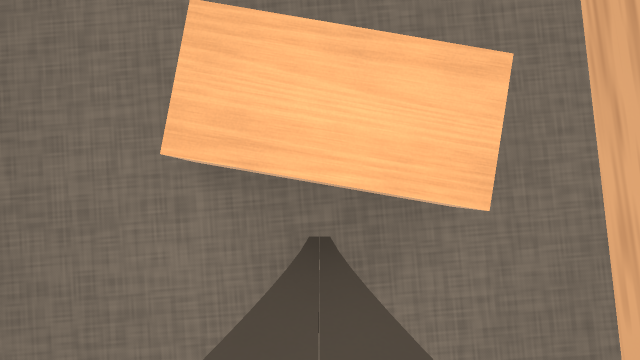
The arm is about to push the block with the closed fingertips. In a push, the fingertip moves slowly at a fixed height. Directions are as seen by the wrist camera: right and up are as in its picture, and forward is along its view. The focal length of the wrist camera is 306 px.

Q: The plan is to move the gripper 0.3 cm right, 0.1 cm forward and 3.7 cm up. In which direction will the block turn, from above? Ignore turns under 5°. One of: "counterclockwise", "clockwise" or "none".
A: none
